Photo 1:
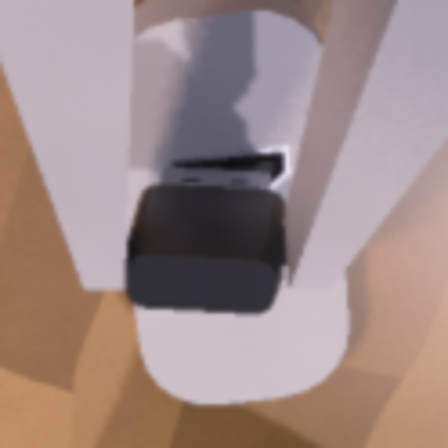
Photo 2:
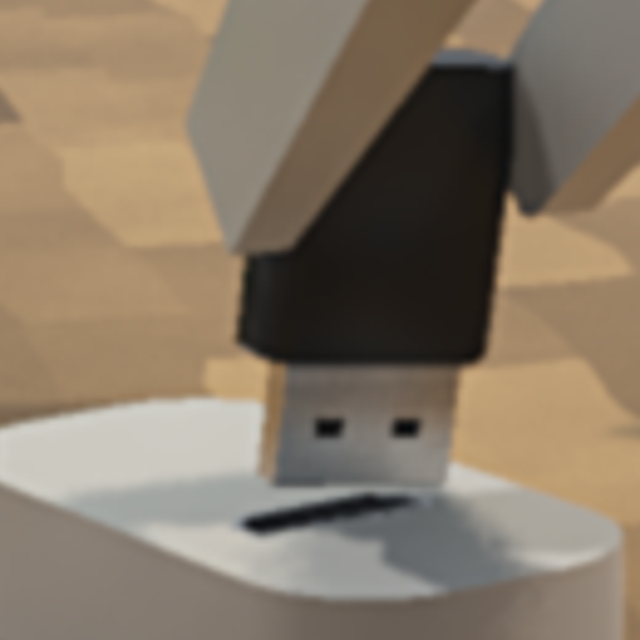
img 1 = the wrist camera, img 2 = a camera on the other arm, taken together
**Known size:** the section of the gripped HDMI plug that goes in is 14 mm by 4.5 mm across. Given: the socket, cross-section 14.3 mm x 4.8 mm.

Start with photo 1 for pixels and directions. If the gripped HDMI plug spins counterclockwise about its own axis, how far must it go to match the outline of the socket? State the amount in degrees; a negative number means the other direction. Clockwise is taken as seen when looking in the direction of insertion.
8
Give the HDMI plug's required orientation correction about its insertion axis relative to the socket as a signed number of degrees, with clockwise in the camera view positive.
-8°
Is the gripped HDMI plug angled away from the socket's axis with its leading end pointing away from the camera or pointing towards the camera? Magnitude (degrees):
away, 4 deg
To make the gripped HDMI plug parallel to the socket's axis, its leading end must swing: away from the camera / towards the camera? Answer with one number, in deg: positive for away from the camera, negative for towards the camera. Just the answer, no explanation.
-4
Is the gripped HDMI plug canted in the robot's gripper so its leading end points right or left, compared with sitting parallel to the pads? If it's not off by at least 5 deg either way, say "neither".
right
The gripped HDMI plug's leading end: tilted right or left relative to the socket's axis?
right
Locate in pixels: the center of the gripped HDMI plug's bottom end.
(216,185)
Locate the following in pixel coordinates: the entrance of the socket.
(231,173)
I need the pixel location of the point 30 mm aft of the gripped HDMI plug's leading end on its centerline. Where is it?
(200,283)
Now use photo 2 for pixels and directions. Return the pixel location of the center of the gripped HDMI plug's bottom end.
(346,478)
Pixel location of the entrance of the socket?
(324,512)
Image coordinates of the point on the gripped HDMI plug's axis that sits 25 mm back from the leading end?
(388,131)
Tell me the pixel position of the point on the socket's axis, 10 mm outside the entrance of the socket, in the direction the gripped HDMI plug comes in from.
(322,375)
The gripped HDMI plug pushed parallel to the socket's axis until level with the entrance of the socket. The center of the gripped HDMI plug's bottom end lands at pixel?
(346,505)
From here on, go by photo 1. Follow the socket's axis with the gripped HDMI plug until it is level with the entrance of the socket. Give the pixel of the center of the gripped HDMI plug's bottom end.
(215,179)
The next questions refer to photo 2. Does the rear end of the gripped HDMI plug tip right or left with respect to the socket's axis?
right
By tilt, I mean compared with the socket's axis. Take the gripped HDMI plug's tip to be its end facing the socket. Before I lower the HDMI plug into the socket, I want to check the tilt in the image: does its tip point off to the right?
No
